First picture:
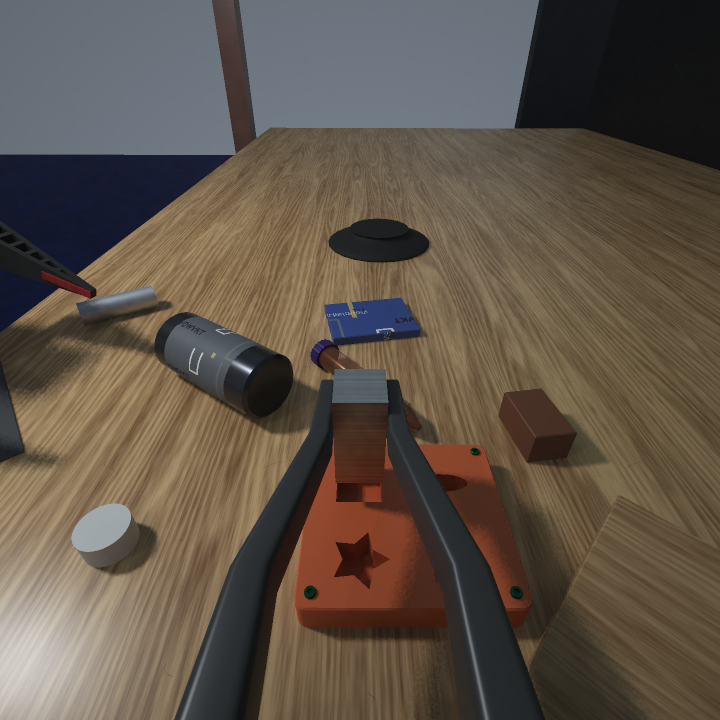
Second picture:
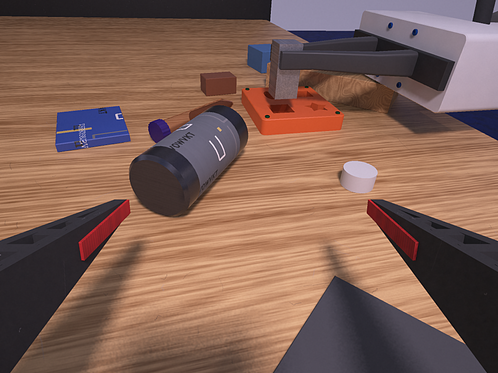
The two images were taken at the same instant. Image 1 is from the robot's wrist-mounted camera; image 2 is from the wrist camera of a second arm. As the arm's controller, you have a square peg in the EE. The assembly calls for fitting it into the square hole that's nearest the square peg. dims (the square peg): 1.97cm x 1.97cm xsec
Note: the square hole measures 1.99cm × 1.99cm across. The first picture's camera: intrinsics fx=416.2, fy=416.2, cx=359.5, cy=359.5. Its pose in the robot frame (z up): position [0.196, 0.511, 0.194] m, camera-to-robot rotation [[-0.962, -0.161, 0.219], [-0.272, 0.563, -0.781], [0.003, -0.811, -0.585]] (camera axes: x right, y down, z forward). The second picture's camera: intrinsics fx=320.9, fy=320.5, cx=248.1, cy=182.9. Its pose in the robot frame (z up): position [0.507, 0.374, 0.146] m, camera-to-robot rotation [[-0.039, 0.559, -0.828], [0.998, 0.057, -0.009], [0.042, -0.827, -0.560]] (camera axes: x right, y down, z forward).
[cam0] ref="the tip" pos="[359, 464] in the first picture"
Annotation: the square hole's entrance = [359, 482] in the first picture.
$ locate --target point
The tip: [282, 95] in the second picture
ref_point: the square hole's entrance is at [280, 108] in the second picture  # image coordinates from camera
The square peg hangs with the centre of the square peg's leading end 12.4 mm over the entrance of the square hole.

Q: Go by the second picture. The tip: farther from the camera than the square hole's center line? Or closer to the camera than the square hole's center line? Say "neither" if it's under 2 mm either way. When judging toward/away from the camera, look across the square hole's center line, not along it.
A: neither
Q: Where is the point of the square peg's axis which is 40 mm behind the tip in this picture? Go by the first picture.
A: [360, 392]
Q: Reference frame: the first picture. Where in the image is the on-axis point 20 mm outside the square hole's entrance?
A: [359, 452]
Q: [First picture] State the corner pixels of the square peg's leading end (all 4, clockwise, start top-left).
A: [337, 446], [381, 446], [383, 483], [335, 483]
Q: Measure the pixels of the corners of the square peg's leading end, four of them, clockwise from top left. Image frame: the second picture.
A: [268, 91], [288, 91], [296, 98], [274, 99]
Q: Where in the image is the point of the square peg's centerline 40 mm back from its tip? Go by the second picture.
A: [287, 46]
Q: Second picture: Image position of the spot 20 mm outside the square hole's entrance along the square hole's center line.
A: [283, 86]
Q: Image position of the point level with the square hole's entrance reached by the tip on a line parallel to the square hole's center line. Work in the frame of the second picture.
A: [280, 108]
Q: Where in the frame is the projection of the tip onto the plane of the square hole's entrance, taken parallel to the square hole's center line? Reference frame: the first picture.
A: [359, 482]
